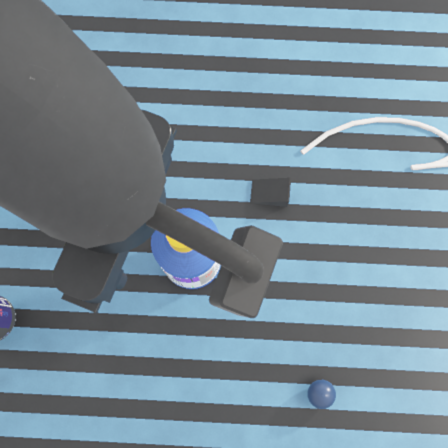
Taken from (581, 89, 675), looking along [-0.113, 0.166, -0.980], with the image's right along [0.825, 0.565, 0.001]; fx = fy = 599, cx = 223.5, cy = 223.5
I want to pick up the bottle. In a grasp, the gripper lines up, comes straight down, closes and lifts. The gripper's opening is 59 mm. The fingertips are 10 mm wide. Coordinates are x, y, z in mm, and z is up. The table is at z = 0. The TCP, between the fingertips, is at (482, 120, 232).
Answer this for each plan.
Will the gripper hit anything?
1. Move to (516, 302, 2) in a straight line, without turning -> Yes.
